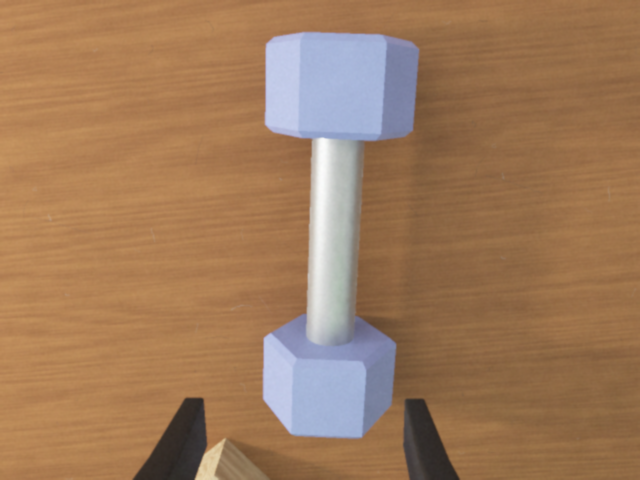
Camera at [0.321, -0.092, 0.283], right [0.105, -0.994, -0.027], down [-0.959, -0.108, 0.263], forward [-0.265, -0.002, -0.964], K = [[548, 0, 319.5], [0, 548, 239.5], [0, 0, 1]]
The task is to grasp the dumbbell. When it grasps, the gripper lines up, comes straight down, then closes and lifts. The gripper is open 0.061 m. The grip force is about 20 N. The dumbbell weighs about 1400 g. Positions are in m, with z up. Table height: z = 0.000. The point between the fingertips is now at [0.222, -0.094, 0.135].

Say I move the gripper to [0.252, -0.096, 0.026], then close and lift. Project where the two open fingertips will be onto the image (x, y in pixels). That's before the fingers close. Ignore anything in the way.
[265, 239] and [390, 238]

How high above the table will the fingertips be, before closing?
0.026 m

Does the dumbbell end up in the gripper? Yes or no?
Yes
